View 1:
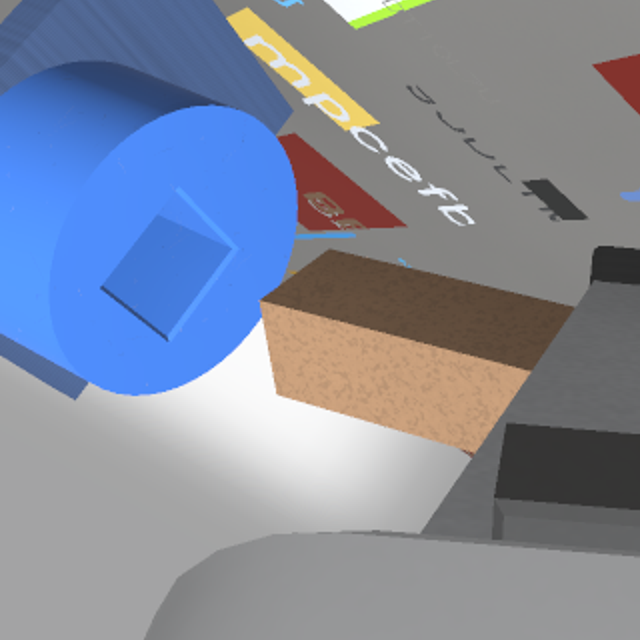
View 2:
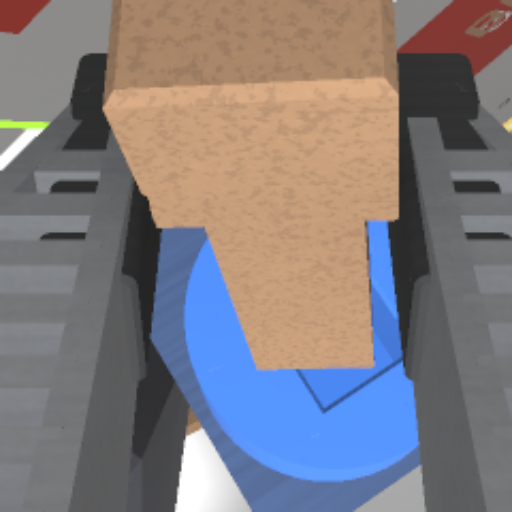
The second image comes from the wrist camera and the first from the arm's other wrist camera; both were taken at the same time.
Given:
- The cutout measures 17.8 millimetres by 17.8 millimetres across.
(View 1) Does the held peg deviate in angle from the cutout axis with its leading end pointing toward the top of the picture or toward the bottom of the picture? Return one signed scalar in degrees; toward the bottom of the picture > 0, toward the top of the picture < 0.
8.9

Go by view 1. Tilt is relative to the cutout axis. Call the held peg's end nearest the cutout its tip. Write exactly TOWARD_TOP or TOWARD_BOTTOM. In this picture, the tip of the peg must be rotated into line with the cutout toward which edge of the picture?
TOWARD_TOP

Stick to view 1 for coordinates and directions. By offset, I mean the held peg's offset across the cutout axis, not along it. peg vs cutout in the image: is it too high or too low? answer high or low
high

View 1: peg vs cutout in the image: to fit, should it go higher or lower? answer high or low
low

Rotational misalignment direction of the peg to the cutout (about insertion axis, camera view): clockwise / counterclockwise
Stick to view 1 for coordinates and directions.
clockwise

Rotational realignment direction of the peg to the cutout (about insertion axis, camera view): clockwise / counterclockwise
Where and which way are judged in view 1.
counterclockwise

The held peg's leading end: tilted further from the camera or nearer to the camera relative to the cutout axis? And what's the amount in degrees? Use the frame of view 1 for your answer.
Nearer, 0.9°

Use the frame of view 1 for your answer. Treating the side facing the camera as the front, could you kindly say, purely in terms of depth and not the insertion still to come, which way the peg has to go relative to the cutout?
Toward the back

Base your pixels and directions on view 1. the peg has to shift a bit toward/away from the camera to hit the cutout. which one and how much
away, 6.3 mm
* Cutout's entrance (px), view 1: (174, 267)
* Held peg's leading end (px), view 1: (303, 320)
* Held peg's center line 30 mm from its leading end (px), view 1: (489, 370)
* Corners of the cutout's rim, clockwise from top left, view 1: (178, 192), (235, 249), (170, 338), (105, 286)
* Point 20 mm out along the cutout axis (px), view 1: (269, 312)
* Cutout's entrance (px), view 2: (339, 330)
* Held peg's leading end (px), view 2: (314, 312)
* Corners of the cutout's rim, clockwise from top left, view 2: (264, 313), (354, 256), (416, 347), (324, 407)
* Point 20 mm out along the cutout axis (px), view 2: (347, 302)
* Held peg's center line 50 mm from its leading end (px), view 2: (282, 143)
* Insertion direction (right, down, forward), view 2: [0.00, 0.40, 0.92]
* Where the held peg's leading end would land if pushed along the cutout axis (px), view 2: (307, 352)
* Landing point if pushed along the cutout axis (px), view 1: (150, 248)

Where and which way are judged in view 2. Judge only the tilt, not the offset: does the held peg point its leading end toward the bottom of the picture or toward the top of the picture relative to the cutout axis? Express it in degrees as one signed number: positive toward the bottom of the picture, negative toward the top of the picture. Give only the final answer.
7.0

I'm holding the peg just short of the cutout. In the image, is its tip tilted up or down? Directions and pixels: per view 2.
Down
